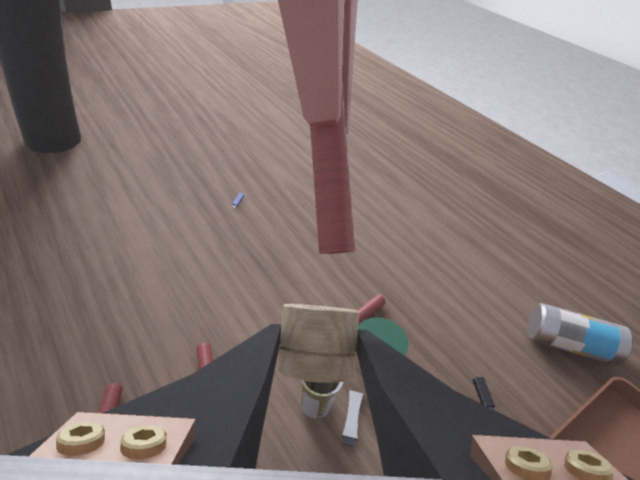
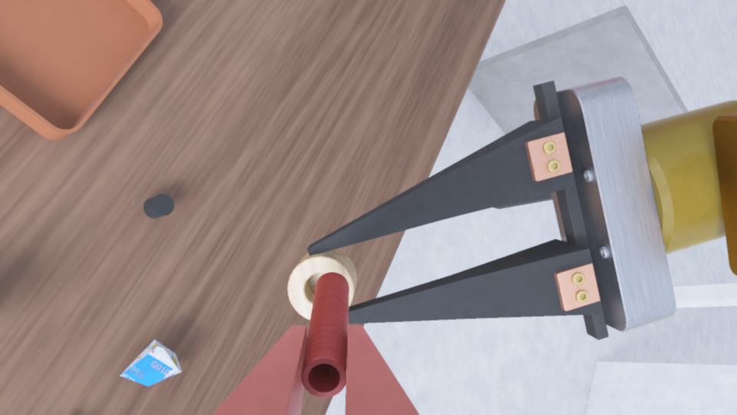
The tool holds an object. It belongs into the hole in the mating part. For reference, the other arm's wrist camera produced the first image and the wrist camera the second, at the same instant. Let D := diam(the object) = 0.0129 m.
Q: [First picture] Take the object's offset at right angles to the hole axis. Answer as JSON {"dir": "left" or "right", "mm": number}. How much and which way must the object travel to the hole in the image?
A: {"dir": "left", "mm": 4.0}

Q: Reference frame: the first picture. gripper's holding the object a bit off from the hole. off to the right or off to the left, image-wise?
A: to the right

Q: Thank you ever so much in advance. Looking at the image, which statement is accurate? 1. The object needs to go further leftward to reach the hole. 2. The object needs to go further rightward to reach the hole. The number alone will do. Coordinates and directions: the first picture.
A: 1

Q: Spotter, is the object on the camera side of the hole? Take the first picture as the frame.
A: Yes

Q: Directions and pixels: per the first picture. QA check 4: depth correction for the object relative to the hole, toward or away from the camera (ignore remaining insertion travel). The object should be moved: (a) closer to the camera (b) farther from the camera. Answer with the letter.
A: b

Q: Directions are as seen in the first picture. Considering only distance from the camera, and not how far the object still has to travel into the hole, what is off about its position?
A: It is too close to the camera

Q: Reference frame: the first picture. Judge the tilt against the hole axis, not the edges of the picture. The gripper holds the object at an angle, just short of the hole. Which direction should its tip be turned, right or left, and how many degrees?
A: Left, 9 degrees

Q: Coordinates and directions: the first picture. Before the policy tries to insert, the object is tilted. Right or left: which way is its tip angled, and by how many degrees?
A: Right, 9 degrees
